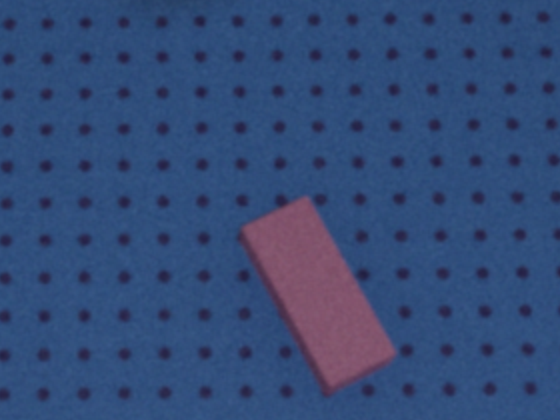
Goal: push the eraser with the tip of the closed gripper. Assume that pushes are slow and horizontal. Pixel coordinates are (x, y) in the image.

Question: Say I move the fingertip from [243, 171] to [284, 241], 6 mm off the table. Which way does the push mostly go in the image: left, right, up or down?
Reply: down

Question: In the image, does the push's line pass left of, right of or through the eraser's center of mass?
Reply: Through it

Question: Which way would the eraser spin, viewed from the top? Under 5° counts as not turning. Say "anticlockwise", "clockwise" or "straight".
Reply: straight
